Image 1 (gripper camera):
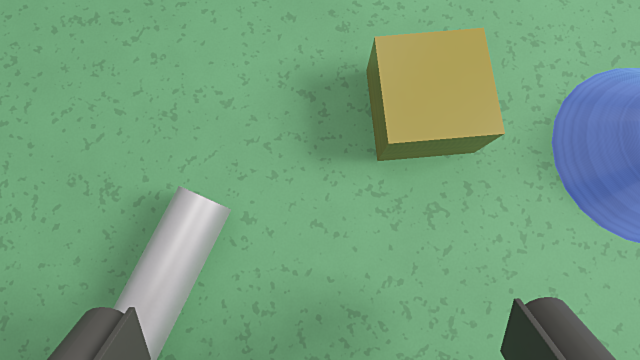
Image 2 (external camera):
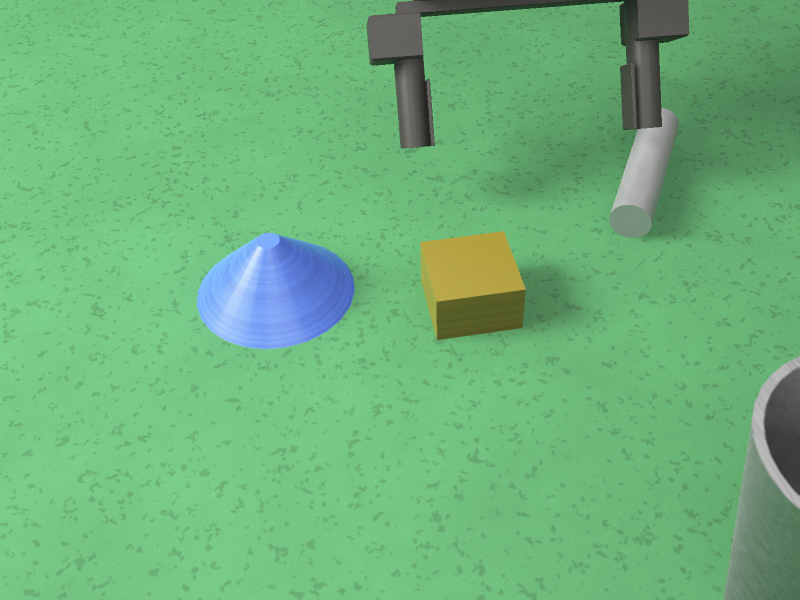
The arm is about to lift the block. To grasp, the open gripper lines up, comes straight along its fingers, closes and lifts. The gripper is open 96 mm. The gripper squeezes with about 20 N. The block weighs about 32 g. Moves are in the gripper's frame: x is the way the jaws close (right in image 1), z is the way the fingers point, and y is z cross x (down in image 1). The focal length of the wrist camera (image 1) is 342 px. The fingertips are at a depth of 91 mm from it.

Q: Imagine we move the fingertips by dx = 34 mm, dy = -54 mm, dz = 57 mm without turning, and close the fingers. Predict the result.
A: It's held firmly, and lifts cleanly.

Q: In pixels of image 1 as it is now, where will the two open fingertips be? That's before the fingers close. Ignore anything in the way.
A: [280, 87] and [551, 80]

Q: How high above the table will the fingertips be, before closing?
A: 19 mm
